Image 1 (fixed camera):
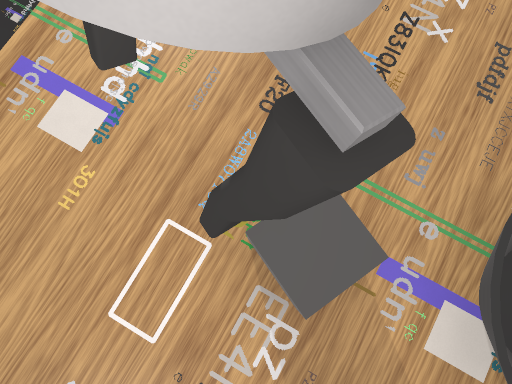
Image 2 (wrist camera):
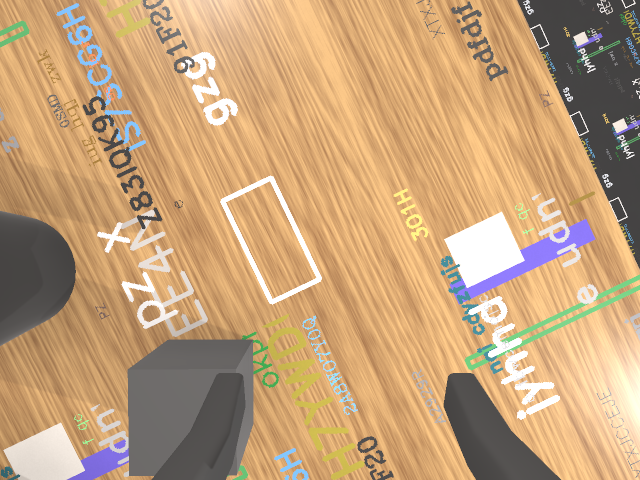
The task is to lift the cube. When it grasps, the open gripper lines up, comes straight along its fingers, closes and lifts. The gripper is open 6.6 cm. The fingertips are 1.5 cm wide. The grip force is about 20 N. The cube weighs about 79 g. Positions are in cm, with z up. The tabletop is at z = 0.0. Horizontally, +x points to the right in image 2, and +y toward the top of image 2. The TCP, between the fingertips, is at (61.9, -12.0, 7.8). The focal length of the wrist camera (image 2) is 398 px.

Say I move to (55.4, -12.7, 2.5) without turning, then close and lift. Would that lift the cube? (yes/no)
yes

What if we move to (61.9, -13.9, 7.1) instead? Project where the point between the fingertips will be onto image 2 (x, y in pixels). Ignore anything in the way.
(343, 438)

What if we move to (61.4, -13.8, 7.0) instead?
(330, 432)
